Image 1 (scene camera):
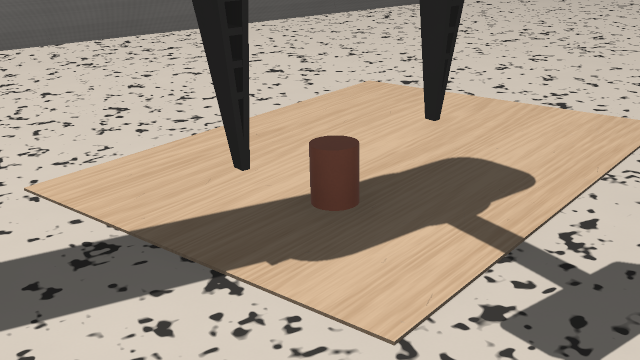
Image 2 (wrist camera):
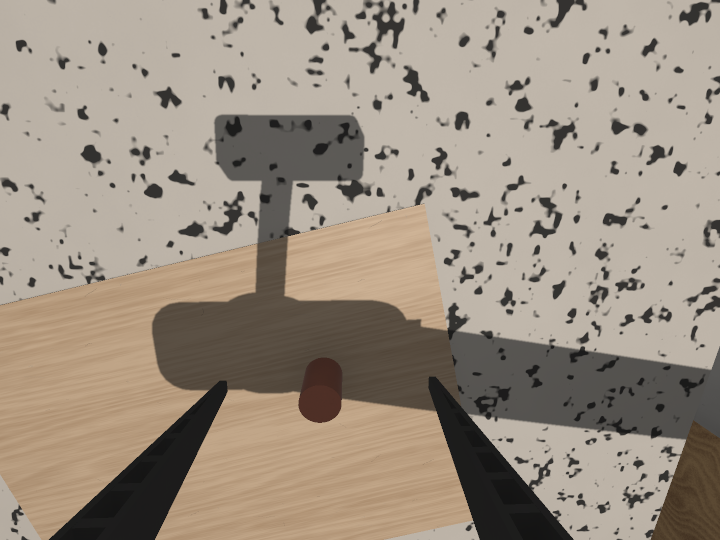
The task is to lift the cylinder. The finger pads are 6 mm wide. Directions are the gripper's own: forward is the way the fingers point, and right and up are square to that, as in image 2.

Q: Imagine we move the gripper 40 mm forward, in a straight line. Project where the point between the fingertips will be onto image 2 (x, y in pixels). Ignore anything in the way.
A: (332, 345)

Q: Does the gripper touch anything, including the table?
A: Yes

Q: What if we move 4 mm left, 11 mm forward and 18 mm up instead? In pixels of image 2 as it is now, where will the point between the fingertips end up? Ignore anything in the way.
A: (321, 339)
